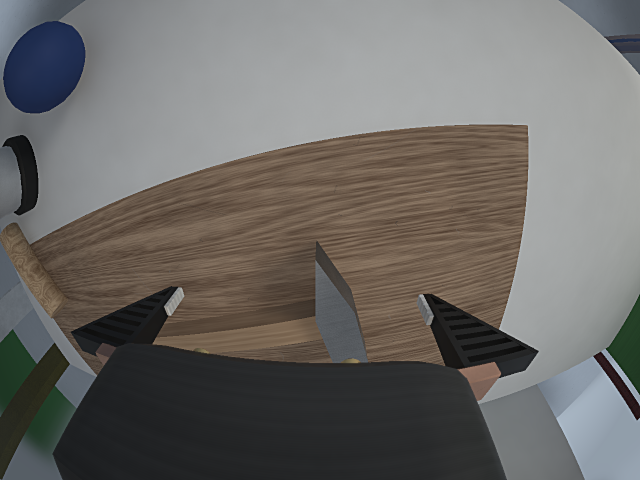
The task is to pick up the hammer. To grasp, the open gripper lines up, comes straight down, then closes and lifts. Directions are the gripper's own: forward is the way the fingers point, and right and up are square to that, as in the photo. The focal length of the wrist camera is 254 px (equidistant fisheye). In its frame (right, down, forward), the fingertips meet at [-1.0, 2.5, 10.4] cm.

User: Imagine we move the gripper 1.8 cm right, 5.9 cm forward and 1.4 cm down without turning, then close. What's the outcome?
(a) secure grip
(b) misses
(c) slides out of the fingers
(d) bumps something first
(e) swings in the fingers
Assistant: e

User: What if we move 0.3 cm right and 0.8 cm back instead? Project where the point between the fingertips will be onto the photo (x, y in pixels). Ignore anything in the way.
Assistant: [301, 311]

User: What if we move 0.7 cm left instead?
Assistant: [279, 298]
